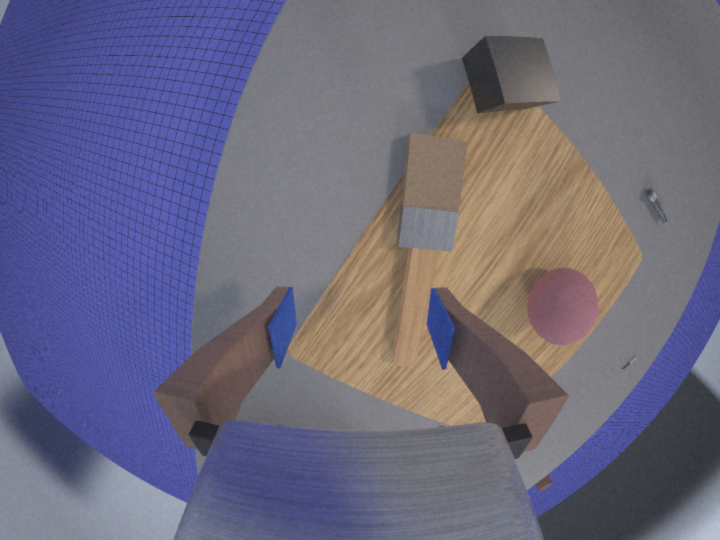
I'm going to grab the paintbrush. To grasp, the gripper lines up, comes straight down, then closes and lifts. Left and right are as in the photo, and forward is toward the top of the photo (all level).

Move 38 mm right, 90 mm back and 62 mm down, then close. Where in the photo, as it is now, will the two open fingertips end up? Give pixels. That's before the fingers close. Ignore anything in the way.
(368, 365) and (444, 363)

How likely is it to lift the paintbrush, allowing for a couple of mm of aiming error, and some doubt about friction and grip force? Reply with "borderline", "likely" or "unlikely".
borderline

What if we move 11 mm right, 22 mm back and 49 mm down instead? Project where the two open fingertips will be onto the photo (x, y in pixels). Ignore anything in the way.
(330, 299) and (426, 299)

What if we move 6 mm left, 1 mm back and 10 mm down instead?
(287, 297) and (412, 298)

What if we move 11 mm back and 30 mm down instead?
(307, 298) and (416, 299)
